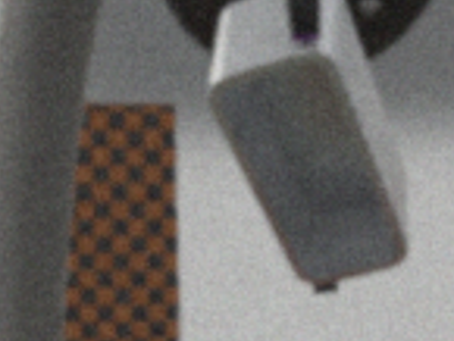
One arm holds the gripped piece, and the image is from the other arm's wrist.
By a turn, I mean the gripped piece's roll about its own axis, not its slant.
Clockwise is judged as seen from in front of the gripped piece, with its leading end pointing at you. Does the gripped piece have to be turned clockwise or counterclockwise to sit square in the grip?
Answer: clockwise

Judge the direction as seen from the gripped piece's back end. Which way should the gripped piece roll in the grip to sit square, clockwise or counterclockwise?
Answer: counterclockwise

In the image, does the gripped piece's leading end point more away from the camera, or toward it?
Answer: toward

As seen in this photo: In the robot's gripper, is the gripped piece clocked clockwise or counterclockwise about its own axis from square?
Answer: counterclockwise
